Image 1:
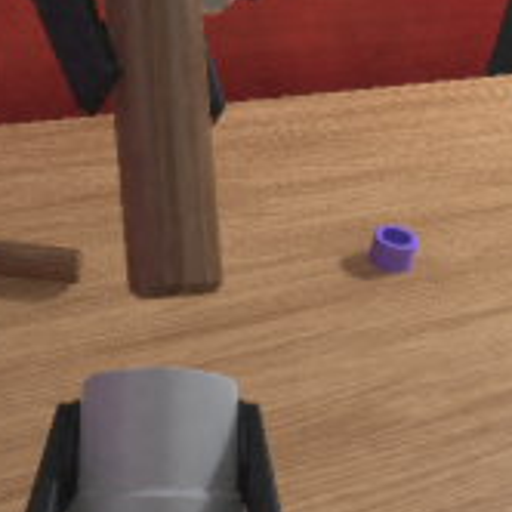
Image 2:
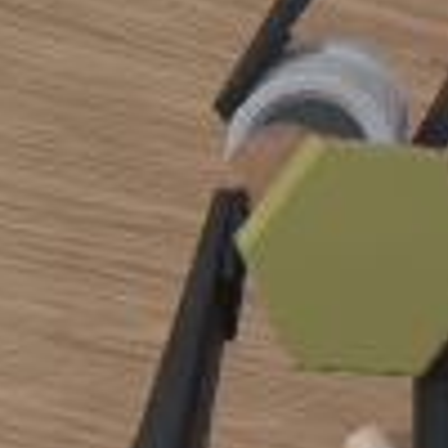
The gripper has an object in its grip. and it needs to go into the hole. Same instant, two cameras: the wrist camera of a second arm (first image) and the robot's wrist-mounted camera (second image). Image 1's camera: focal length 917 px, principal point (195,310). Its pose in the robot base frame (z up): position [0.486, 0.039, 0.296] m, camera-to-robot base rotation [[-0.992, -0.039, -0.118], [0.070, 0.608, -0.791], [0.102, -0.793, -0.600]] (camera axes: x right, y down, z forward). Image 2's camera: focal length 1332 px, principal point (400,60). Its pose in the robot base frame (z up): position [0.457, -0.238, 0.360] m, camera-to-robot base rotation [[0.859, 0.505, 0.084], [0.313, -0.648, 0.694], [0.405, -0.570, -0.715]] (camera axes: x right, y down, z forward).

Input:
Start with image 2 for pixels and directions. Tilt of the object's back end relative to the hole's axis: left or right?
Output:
right

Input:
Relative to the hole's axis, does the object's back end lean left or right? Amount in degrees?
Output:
right, 10°

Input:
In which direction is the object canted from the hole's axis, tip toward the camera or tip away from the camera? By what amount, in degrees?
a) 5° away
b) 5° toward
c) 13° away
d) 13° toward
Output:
c

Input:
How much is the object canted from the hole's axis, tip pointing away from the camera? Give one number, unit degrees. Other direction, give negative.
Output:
13
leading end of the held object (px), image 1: (176,296)
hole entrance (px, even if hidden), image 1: (159,384)
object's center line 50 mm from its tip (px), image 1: (156,49)
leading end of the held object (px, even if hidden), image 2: (281,182)
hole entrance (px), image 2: (311,158)
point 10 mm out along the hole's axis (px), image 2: (306,174)
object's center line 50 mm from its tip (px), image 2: (334,227)
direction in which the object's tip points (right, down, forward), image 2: [-0.22, -0.02, 0.98]
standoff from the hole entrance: 18.1 mm
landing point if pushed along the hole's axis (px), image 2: (292,153)
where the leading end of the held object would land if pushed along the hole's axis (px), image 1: (176,385)
